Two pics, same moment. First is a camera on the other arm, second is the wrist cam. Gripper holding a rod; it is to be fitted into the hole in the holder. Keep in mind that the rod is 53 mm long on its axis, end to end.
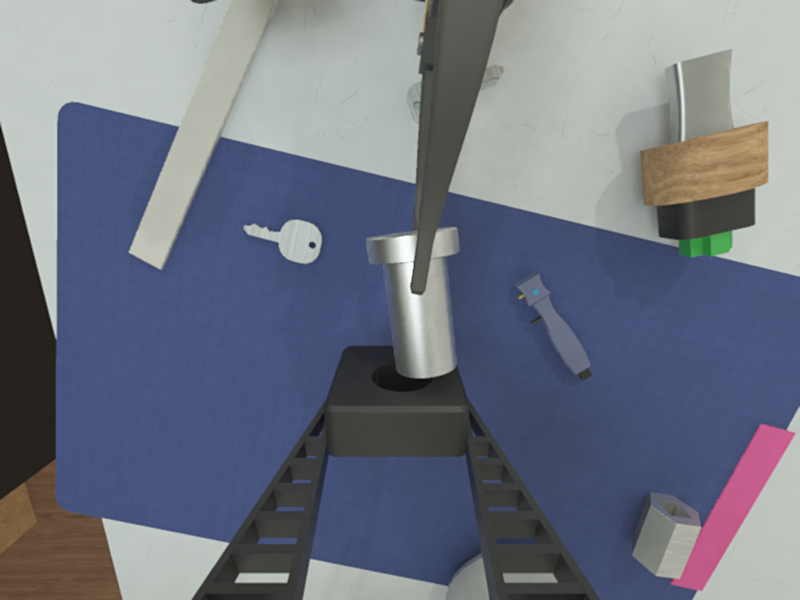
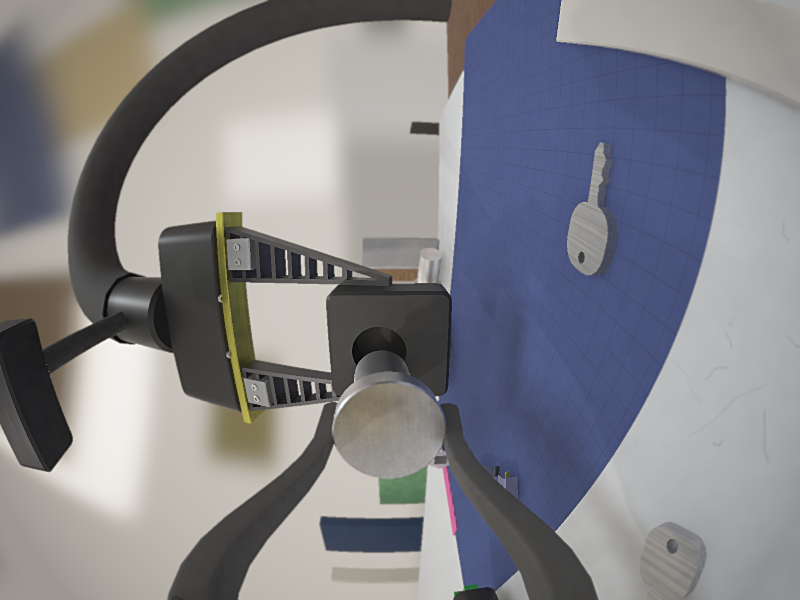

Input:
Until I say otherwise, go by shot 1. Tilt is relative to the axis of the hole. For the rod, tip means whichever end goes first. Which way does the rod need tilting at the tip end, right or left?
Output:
Left

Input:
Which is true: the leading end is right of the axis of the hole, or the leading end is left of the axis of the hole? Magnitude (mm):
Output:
right, 9.7 mm

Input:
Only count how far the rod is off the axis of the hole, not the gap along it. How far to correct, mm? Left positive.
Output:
9.7 mm

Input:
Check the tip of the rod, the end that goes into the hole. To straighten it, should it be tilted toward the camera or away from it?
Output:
Away from it

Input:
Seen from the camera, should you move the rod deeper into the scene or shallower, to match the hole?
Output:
Shallower

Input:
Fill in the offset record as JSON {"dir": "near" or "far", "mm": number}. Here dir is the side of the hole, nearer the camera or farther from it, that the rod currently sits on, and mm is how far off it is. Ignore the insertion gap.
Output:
{"dir": "far", "mm": 1.5}
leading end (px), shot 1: (426, 365)
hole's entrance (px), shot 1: (402, 376)
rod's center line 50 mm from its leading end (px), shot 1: (411, 239)
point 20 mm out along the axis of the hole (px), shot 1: (402, 329)
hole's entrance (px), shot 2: (379, 352)
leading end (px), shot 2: (381, 376)
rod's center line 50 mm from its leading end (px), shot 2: (389, 430)
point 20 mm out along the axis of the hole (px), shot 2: (376, 372)
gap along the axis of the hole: 4.2 mm
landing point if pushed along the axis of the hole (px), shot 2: (382, 372)
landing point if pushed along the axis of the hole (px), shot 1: (426, 375)

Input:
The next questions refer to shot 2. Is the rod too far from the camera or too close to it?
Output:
Too far from the camera, by 9.6 mm.
